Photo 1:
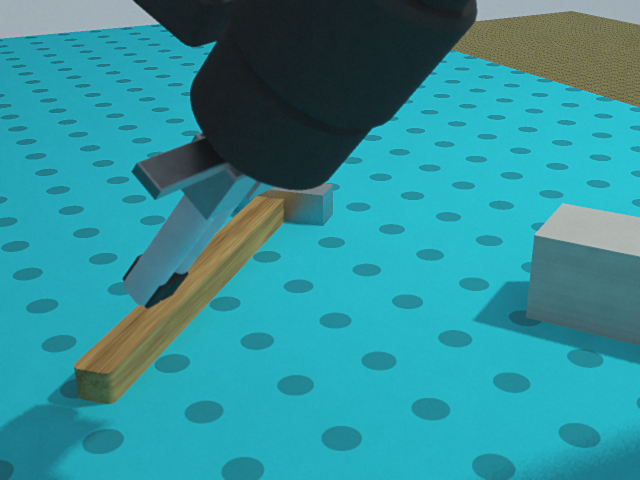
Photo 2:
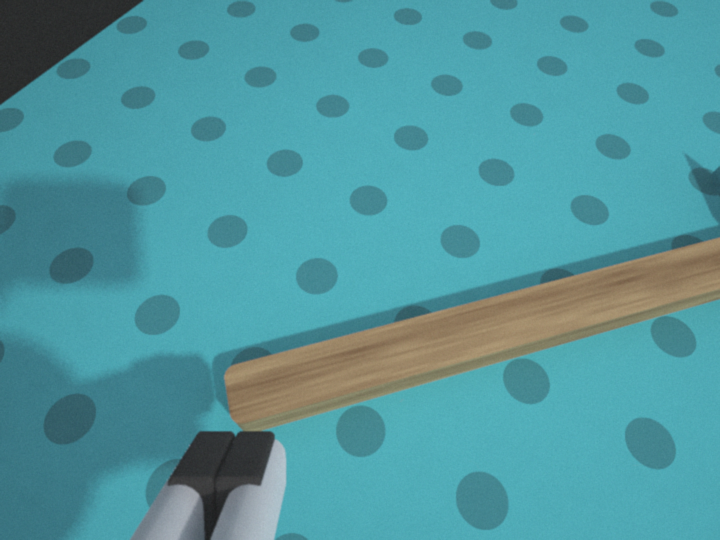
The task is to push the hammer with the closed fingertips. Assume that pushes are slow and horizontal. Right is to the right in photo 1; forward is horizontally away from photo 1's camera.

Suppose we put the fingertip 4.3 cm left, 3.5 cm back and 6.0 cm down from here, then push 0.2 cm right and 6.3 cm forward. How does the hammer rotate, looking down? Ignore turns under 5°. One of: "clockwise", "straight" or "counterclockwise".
straight
